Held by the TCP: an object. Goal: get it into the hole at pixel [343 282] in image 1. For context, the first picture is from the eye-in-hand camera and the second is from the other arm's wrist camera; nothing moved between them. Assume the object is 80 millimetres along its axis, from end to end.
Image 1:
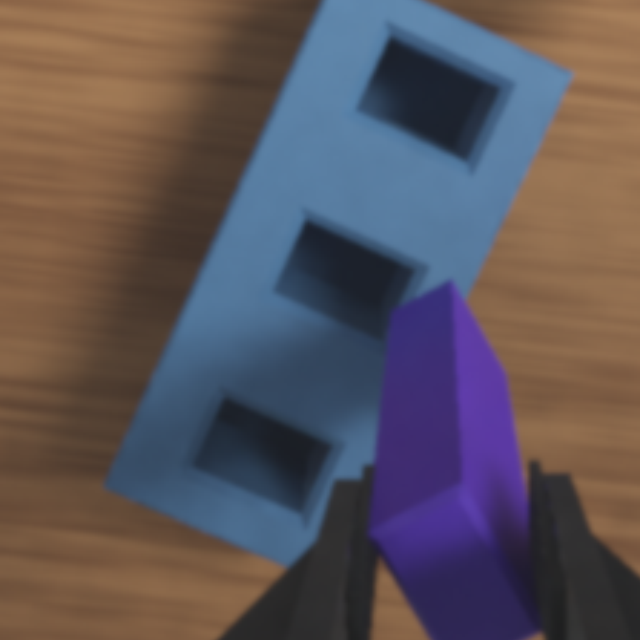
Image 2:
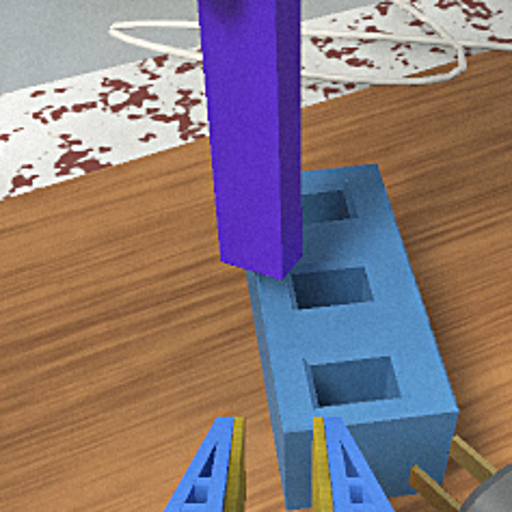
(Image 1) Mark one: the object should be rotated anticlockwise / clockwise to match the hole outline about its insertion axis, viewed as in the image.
anticlockwise
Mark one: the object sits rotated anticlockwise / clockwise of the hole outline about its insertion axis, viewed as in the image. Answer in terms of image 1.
clockwise
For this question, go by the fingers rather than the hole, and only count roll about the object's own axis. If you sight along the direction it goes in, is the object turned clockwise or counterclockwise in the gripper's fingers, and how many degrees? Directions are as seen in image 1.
Counterclockwise, 27 degrees
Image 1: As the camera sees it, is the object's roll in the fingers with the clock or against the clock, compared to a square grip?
against the clock
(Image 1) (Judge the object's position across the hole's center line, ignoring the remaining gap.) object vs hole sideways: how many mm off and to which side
16 mm, right
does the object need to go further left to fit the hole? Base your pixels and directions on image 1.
yes
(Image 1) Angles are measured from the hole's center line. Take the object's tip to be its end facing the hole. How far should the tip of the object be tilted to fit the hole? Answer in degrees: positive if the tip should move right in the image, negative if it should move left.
-3°
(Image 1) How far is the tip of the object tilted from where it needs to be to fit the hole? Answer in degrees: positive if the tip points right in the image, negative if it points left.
+3°
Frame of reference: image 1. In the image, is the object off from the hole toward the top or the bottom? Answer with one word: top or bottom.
bottom
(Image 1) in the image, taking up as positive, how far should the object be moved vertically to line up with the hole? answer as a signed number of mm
+7 mm
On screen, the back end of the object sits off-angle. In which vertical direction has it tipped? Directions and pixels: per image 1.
Down
